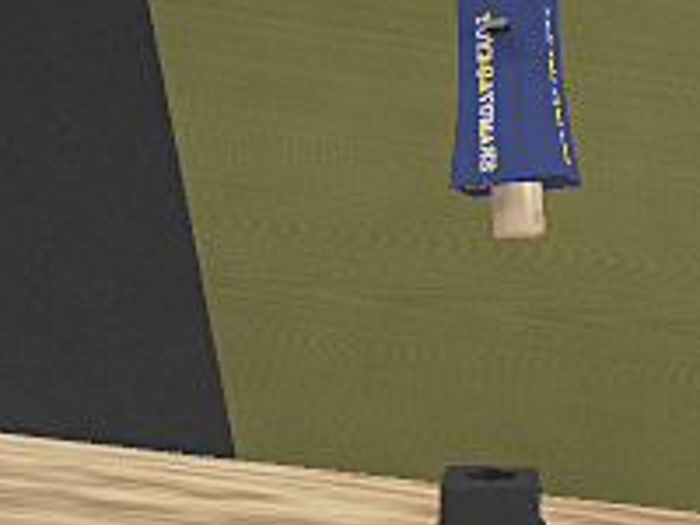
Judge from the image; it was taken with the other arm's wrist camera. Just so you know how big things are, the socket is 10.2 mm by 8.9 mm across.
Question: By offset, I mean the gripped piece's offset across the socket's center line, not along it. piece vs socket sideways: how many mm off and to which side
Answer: 4 mm, right
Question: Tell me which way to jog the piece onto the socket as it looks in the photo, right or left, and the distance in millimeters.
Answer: Left, 4 millimeters
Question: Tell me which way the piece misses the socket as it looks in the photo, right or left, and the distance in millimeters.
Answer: Right, 4 millimeters
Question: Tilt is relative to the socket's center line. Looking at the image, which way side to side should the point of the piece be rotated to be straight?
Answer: Left
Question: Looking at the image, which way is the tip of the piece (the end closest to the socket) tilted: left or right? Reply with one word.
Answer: right
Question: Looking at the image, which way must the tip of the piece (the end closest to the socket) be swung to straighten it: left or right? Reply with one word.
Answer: left
